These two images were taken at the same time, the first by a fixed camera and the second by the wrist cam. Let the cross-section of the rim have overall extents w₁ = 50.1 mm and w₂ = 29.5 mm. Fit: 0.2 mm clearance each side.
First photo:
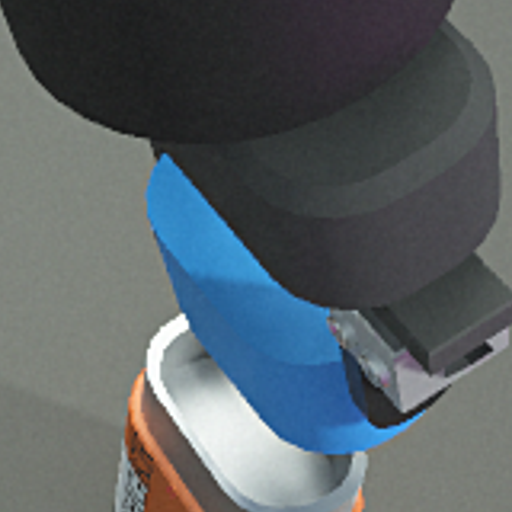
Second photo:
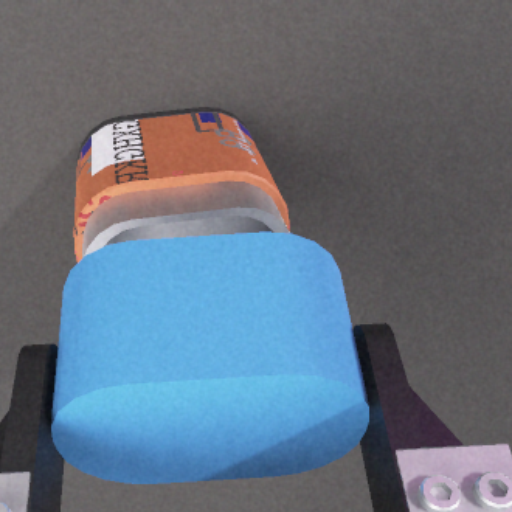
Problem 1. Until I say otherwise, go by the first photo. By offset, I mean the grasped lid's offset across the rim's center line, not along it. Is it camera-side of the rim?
No.
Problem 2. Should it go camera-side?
Yes.
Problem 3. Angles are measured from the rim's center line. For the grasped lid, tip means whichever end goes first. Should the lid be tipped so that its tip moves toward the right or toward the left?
Its tip should move toward the left.
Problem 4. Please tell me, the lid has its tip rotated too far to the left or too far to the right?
Too far to the right.
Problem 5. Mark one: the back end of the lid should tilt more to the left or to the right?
right
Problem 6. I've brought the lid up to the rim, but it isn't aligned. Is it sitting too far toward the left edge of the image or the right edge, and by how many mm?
The right edge, 5.3 mm
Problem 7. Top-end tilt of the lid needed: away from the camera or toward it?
The top end needs tilting 8° away from the camera.
